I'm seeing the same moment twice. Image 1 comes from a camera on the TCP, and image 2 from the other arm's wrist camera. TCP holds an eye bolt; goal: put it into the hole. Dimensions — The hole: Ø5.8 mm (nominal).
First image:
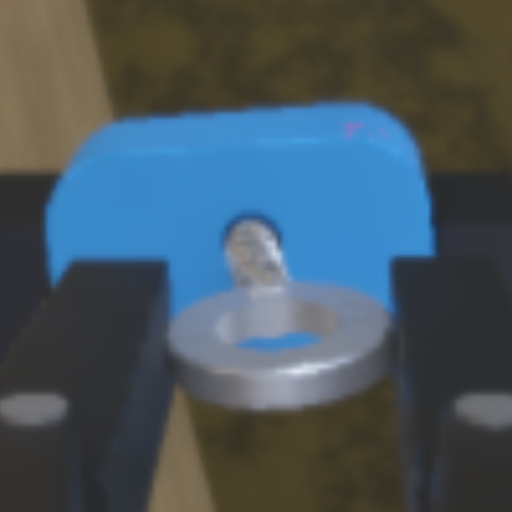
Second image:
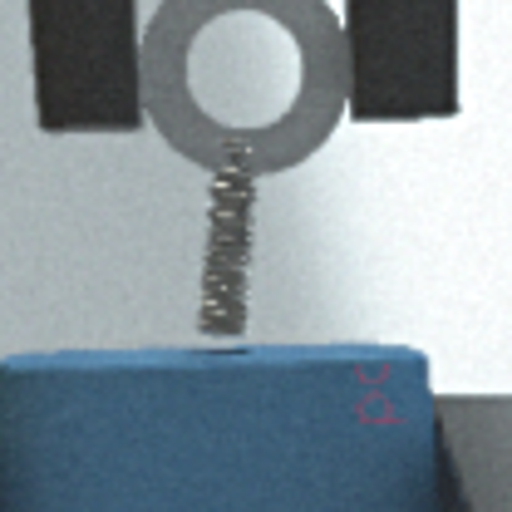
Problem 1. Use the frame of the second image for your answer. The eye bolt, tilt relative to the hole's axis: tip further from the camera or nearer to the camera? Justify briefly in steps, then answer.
If it were straight, the eye bolt would be seen about 87° from end-on
It's seen about 82° from end-on
Its rear end leans 87 - 82 = 5° nearer to the camera, so its tip points further from the camera
=> further

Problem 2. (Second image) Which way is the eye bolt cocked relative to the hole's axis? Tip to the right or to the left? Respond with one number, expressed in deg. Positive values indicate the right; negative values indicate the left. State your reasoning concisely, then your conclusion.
Tip at (221, 333)
20 mm back along its center line: (240, 110)
If it were straight, that would be at (210, 109)
The difference has a component of 29.9 px to the right
At about 11.0 px/mm, that's 29.9 / 11.0 = 2.7 mm
Its rear end leans asin(2.7 / 20) = 8° that way, so its tip points to the left
=> -8

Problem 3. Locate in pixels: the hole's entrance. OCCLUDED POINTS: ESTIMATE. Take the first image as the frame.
(251, 241)

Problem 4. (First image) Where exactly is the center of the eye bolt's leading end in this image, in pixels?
(250, 245)

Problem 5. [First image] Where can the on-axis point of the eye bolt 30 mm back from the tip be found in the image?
(288, 371)

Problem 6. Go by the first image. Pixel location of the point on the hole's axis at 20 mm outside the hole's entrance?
(243, 301)

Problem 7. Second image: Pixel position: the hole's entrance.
(222, 352)

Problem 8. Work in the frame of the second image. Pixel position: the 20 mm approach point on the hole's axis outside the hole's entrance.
(212, 127)

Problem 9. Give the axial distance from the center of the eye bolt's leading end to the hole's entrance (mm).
1.6 mm

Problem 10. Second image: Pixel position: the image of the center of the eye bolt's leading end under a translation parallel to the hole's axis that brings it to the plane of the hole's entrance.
(222, 352)

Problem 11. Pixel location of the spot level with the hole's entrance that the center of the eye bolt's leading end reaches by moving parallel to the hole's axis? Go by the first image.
(251, 240)
